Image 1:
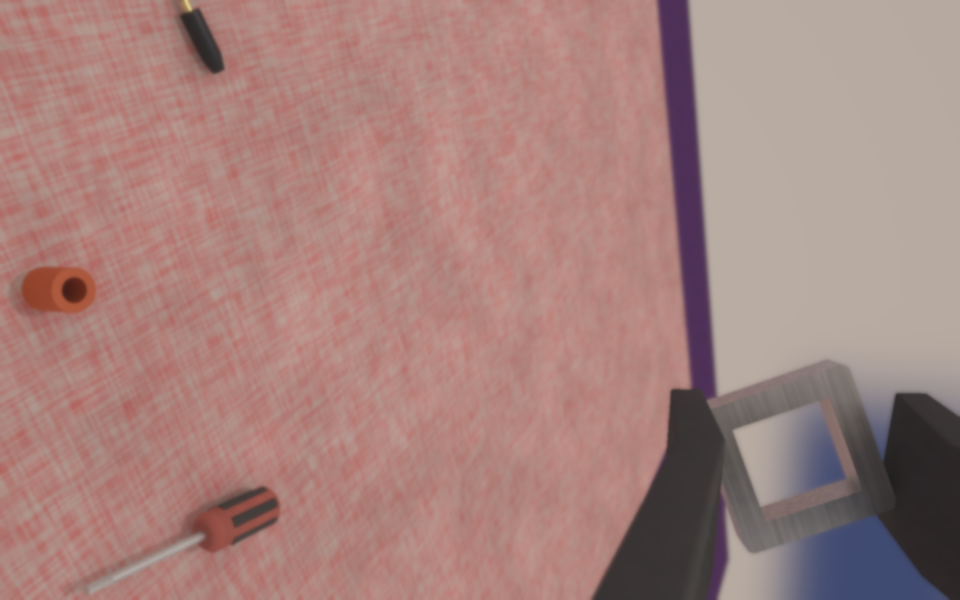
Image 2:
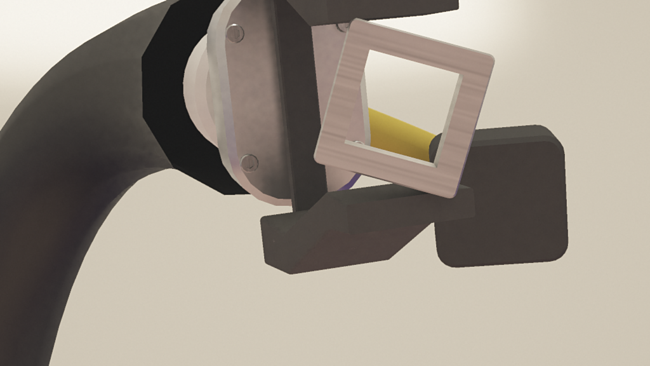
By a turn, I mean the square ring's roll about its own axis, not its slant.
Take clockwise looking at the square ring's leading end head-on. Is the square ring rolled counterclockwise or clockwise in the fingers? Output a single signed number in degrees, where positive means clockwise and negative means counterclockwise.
20.6

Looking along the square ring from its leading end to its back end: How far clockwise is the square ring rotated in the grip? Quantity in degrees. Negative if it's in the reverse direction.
20.6

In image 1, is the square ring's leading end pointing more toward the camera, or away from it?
Away
